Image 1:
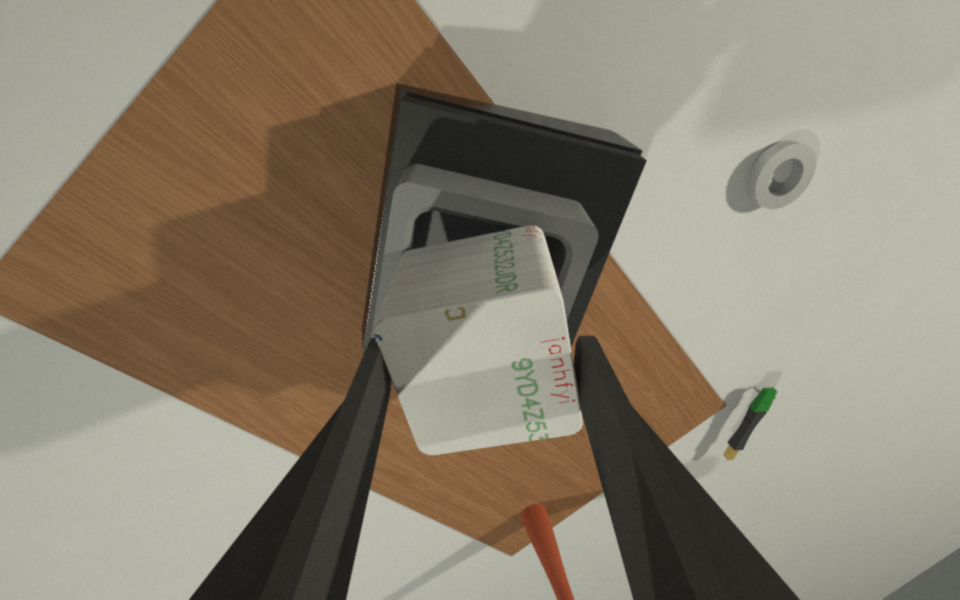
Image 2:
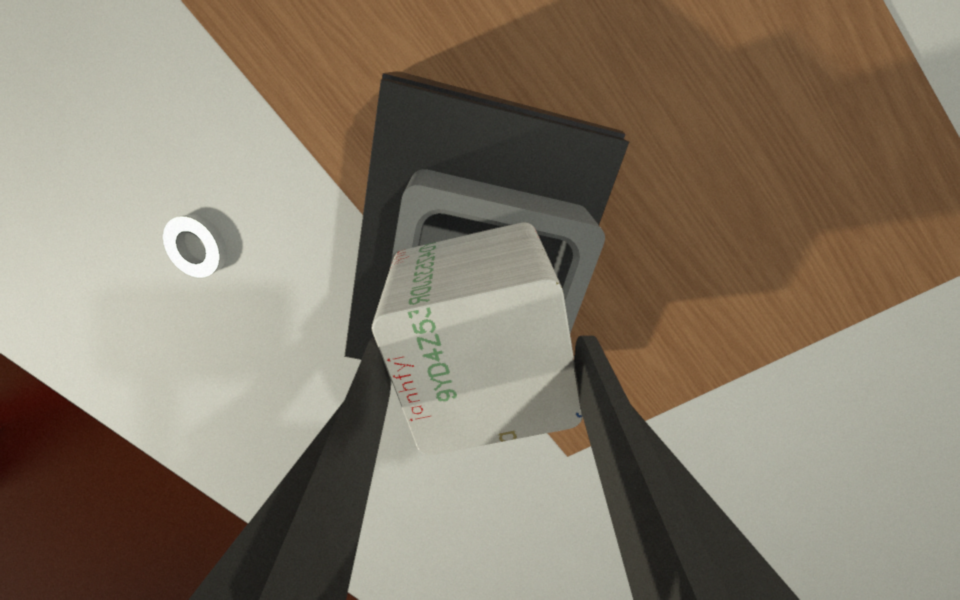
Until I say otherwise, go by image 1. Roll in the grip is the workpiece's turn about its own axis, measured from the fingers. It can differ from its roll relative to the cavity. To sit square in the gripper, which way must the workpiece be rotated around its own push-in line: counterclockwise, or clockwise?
It must be rotated clockwise, by 12.3 degrees.
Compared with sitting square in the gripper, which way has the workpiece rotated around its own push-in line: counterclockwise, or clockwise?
It has rotated counterclockwise, by 12.3 degrees.
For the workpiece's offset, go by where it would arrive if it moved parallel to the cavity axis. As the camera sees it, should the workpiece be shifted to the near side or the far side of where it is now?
the near side
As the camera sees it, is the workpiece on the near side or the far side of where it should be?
the far side
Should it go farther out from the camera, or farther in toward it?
Farther in toward the camera, 1 mm.
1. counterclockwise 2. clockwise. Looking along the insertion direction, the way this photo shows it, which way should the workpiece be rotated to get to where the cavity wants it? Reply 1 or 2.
2
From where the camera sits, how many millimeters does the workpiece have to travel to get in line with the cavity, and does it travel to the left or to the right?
3 mm, to the left
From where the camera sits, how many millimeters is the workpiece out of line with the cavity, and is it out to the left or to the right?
3 mm, to the right
